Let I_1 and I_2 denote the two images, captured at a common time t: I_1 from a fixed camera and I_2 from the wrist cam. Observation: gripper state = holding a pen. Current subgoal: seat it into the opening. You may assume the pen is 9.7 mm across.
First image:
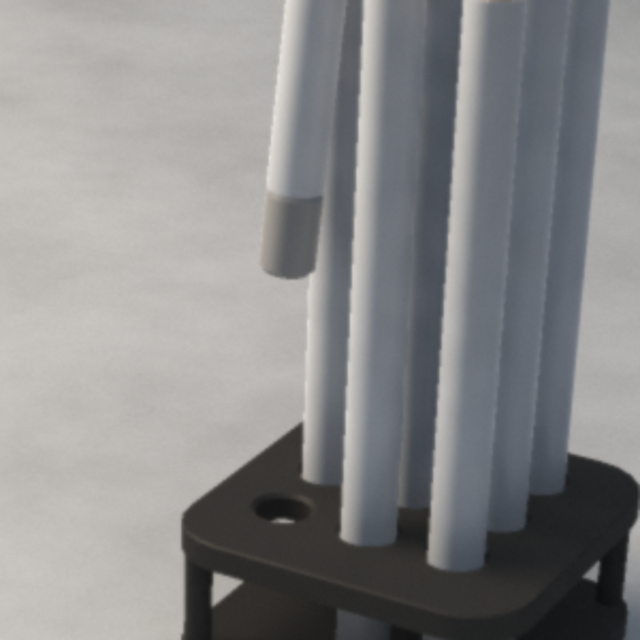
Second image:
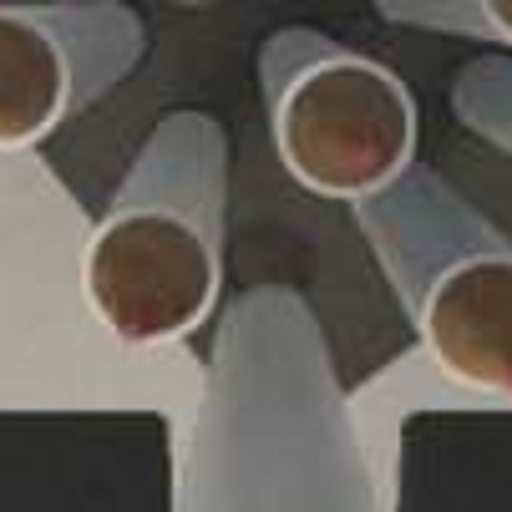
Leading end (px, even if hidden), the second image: (269, 330)

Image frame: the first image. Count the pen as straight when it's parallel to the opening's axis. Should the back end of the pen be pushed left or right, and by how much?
Left, 4°

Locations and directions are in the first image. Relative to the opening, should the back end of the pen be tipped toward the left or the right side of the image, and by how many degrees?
Toward the left side, 4 degrees
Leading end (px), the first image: (286, 271)
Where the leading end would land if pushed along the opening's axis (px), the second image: (263, 264)
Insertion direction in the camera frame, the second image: [0.00, -0.14, 0.99]

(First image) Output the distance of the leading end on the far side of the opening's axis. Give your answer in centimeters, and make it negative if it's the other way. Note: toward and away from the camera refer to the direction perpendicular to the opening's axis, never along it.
0.08
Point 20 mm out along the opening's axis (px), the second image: (274, 287)
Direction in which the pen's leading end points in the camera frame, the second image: [0.01, -0.05, 1.00]
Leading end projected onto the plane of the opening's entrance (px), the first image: (279, 505)
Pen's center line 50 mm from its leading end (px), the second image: (271, 398)
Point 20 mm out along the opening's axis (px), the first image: (286, 402)
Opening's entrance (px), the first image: (283, 507)
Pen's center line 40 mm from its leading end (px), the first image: (312, 31)
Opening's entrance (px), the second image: (271, 261)

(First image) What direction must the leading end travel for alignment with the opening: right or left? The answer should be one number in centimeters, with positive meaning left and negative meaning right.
-0.08

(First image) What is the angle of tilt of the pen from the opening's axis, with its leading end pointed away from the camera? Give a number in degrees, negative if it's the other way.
-3
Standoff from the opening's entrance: 4.36 cm

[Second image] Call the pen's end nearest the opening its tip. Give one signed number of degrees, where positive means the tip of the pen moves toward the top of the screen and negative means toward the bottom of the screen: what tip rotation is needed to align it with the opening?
5

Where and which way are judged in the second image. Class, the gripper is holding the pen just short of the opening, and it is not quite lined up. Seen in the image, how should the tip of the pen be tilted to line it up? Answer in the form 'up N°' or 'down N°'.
up 5°
